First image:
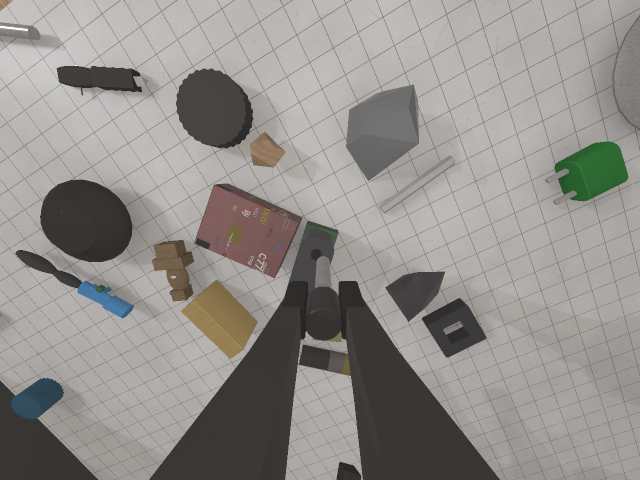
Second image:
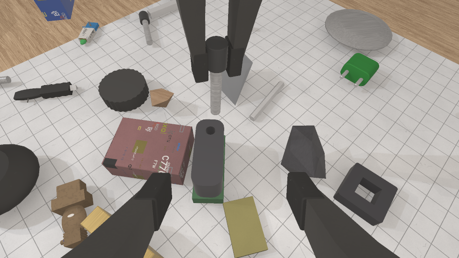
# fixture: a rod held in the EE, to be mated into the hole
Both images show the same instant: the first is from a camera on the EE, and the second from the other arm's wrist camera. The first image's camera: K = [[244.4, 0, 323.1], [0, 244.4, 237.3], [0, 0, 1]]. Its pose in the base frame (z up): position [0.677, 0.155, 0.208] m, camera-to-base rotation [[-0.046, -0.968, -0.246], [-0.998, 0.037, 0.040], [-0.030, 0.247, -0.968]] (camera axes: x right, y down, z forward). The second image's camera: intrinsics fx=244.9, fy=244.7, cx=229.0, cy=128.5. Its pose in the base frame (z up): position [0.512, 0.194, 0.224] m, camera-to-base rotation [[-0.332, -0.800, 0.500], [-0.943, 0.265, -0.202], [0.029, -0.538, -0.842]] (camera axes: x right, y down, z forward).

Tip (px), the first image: (323, 262)
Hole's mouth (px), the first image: (316, 254)
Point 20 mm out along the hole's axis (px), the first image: (314, 264)
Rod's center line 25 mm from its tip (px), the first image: (323, 278)
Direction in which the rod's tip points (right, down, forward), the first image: [0.00, -0.25, 0.97]
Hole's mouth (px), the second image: (210, 130)
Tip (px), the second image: (215, 111)
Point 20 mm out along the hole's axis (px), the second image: (209, 117)
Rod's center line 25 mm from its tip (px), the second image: (215, 90)
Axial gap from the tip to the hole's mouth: 23 mm
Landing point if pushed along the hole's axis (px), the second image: (215, 126)
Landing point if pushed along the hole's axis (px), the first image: (324, 251)
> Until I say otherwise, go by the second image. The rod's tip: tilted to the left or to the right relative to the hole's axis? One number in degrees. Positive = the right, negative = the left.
-2
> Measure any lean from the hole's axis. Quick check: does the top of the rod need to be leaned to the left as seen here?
Yes.
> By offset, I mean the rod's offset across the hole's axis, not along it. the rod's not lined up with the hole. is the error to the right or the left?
to the right
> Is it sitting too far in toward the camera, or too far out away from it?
Too far out away from it
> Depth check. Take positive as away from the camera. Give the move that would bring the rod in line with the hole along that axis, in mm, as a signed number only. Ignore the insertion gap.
-4
